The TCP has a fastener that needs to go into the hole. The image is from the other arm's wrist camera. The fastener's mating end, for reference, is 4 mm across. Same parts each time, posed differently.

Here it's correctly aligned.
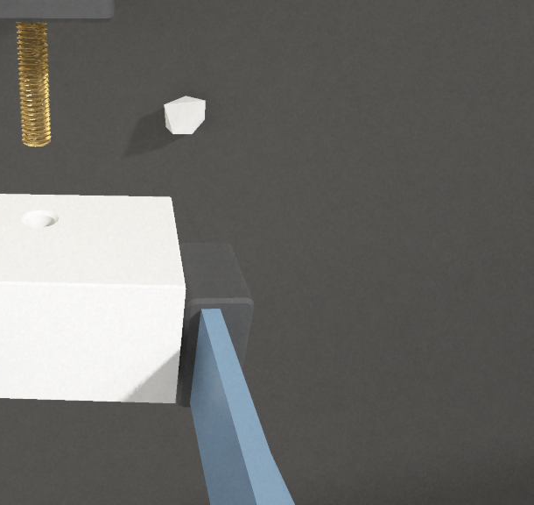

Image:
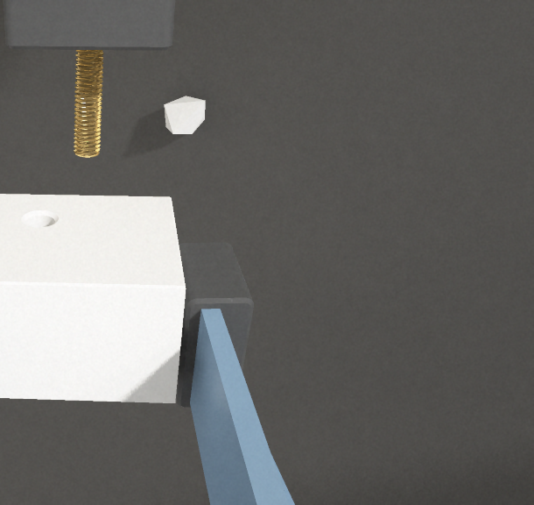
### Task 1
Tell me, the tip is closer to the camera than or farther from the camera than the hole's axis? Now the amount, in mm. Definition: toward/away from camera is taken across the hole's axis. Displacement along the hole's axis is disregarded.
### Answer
7 mm farther
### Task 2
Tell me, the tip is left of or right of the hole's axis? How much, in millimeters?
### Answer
7 mm right
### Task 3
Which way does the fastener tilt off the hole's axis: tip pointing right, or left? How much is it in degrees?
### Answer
2 degrees left
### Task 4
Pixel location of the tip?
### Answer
[86, 153]
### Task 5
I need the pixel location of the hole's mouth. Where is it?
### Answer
[40, 218]

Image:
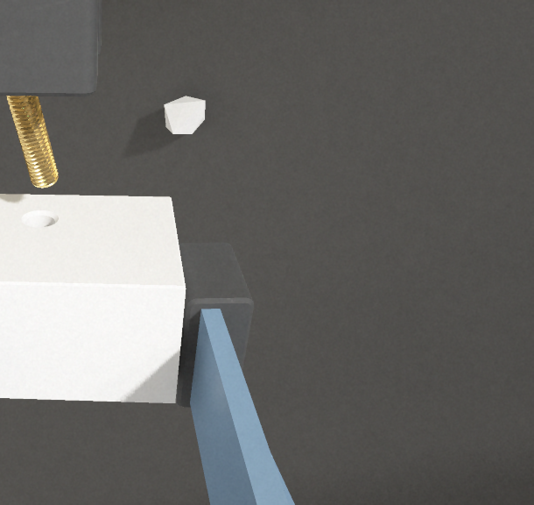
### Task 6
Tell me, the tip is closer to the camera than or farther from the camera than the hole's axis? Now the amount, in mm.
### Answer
0 mm
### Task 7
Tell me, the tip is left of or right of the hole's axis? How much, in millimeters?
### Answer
1 mm right
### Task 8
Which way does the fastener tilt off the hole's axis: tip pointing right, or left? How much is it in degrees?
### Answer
11 degrees right
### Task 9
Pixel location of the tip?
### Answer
[45, 179]
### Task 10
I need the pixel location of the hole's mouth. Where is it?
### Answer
[40, 218]

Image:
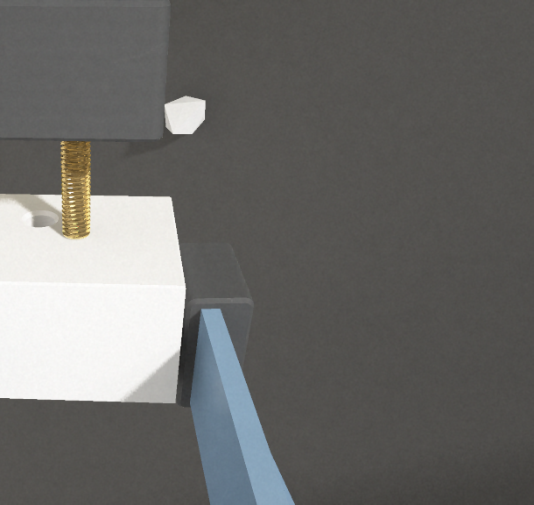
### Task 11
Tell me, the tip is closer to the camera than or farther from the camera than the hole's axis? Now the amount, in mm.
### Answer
5 mm closer
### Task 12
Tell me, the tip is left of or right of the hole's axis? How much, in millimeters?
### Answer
5 mm right
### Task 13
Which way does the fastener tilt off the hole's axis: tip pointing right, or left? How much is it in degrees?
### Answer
0 degrees
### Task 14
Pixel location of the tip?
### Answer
[76, 233]
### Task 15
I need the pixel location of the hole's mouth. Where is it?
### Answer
[40, 218]

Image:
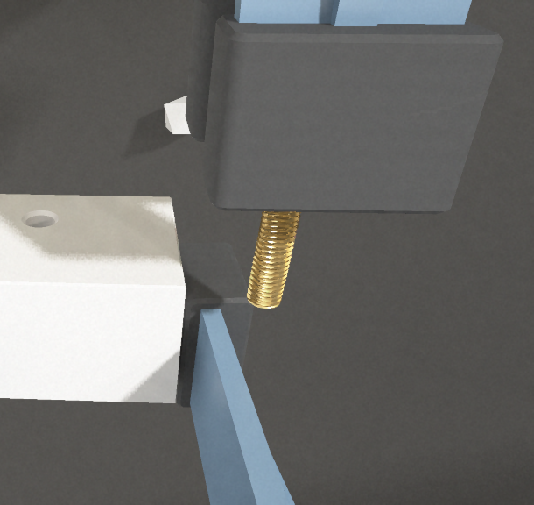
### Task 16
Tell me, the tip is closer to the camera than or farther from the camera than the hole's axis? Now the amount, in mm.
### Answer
19 mm closer
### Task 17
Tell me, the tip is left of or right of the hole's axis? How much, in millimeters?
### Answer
29 mm right
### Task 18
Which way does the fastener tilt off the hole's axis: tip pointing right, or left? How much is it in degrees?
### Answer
1 degree left
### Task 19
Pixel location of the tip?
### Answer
[263, 299]
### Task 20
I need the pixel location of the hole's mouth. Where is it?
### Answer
[40, 218]

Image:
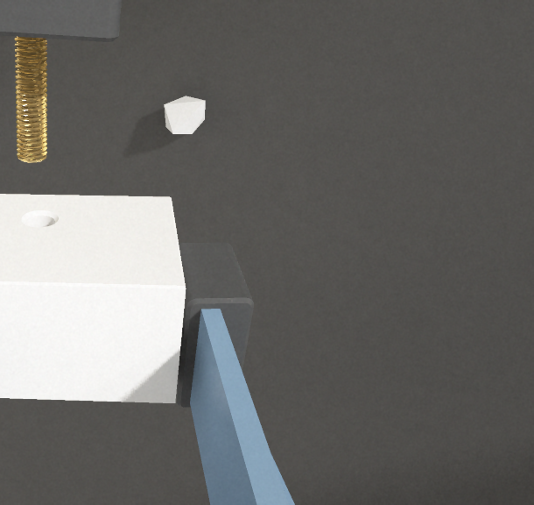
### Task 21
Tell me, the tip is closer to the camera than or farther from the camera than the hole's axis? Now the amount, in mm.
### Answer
4 mm closer
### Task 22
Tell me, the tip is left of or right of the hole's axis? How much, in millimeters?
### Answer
1 mm left
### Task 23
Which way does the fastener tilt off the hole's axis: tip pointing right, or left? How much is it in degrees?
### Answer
2 degrees left
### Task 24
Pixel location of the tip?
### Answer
[32, 157]
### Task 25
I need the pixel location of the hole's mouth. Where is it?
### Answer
[40, 218]

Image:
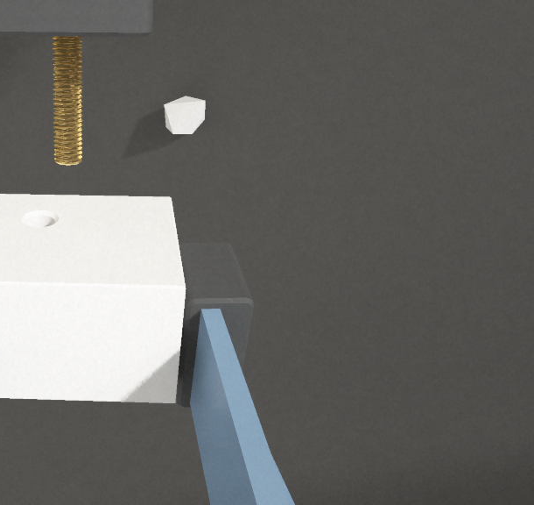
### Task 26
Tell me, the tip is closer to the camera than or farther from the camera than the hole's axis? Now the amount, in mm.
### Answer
0 mm
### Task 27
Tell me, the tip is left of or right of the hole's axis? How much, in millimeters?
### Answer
4 mm right
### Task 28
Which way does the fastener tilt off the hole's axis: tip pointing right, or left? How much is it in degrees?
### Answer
1 degree left
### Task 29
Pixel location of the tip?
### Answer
[68, 161]
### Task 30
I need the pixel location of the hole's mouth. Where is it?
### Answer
[40, 218]

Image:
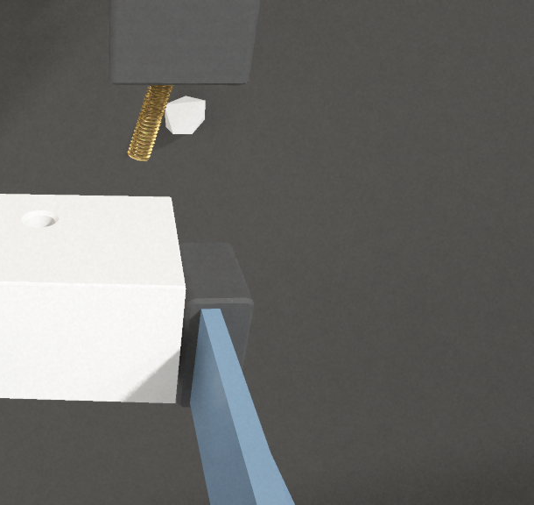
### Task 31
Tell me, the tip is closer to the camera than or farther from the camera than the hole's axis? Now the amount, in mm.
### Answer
20 mm farther
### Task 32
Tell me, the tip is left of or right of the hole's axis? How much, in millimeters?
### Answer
15 mm right
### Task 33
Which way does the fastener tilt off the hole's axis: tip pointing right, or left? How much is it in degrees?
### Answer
15 degrees left
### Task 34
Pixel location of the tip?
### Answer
[137, 156]
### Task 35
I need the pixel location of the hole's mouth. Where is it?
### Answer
[40, 218]
